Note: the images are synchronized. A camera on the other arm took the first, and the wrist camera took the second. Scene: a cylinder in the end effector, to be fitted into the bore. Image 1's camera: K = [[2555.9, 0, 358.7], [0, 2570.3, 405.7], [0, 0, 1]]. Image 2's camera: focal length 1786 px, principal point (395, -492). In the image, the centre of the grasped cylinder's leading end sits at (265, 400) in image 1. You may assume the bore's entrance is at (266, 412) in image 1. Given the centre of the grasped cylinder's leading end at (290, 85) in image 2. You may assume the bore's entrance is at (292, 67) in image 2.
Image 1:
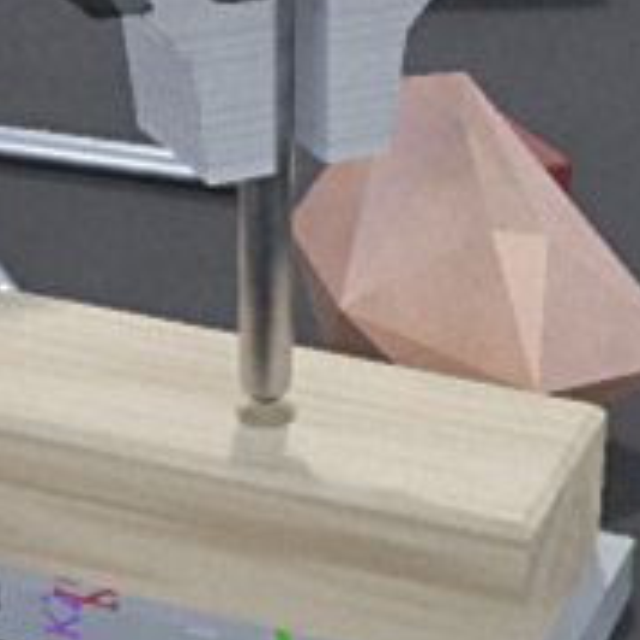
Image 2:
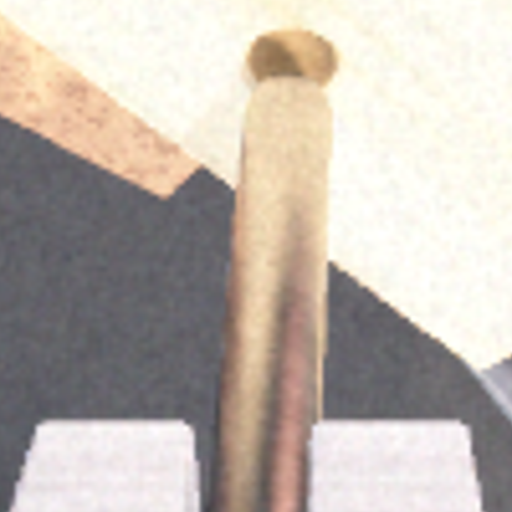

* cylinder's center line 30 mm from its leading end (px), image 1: (266, 188)
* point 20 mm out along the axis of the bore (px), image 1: (266, 275)
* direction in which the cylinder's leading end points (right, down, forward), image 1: [-0.02, 0.88, 0.47]
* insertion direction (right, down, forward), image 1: [-0.02, 0.87, 0.49]
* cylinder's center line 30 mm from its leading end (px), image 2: (266, 445)
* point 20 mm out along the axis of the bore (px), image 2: (274, 289)
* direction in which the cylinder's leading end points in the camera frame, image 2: [0.00, -0.48, 0.87]
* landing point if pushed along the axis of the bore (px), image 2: (291, 67)
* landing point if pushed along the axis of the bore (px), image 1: (265, 412)
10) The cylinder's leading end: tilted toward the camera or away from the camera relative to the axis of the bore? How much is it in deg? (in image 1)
toward, 1°
